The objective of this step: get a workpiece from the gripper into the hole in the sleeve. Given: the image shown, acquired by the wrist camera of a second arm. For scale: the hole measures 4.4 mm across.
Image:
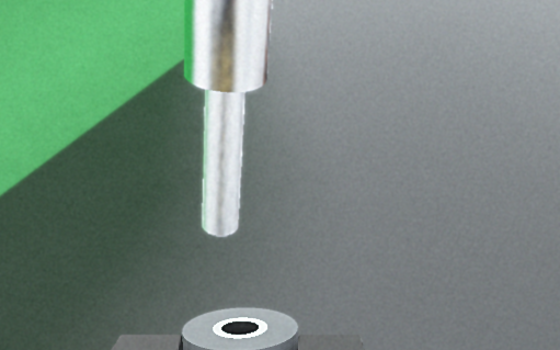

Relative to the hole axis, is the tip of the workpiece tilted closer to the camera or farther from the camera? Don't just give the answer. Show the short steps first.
If it were straight, the workpiece would be seen about 74° from end-on
It's seen about 58° from end-on
Its tail end leans 74 - 58 = 16° closer to the camera, so its tip points farther from the camera
Answer: Farther
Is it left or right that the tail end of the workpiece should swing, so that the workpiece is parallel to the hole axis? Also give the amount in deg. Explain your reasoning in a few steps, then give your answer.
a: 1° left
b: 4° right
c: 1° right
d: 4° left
Tip at (219,230)
20 mm back along its center line: (226,55)
If it were straight, that would be at (210,42)
The difference has a component of 15.2 px right
At about 10.03 px/mm, that's 15.2 / 10.03 = 1.5 mm
Its tail end leans asin(1.5 / 20) = 4° that way, so its tip points left
Answer: d
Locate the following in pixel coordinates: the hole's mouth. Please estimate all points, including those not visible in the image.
(240,328)
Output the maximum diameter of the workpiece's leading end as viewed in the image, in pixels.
25 px
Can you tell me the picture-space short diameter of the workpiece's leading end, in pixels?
13 px
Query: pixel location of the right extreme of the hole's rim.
(259,327)
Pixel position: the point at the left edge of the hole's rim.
(221,329)
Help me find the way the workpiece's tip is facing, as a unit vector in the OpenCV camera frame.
[-0.10, 0.80, 0.59]
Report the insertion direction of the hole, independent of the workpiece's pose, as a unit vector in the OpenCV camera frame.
[0.01, 0.94, 0.35]
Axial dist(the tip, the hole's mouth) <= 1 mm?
No
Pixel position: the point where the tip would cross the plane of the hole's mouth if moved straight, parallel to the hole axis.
(224,327)
